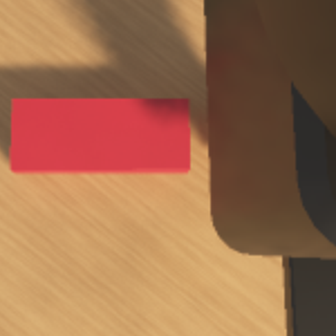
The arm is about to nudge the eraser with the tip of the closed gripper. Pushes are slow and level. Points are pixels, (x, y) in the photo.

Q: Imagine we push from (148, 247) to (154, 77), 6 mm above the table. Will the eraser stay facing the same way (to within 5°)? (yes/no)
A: no
